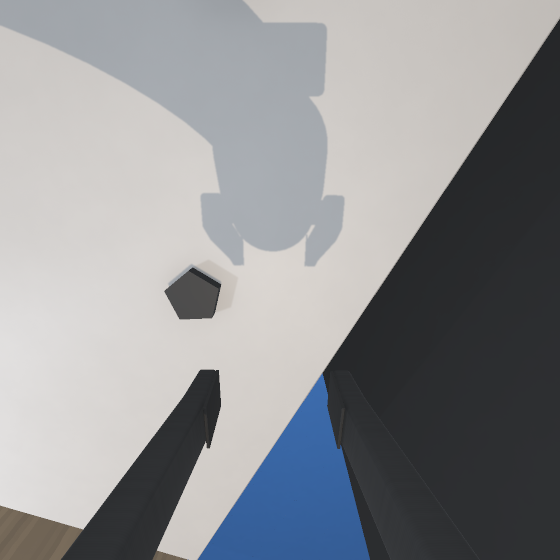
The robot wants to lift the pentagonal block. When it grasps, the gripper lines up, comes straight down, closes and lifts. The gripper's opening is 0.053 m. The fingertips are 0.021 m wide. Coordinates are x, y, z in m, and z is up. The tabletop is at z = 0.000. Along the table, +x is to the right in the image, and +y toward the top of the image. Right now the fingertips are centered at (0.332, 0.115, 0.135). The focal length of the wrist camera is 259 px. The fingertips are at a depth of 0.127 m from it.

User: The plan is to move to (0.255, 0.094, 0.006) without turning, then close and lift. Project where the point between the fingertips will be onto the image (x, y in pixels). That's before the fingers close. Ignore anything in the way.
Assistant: (197, 313)

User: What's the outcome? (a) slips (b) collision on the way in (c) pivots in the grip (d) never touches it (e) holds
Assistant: e

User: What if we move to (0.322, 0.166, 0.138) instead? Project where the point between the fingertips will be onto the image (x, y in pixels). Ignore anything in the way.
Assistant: (249, 293)

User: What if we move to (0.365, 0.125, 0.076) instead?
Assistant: (321, 314)

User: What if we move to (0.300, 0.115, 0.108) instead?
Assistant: (220, 355)

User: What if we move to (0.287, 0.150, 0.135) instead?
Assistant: (172, 324)
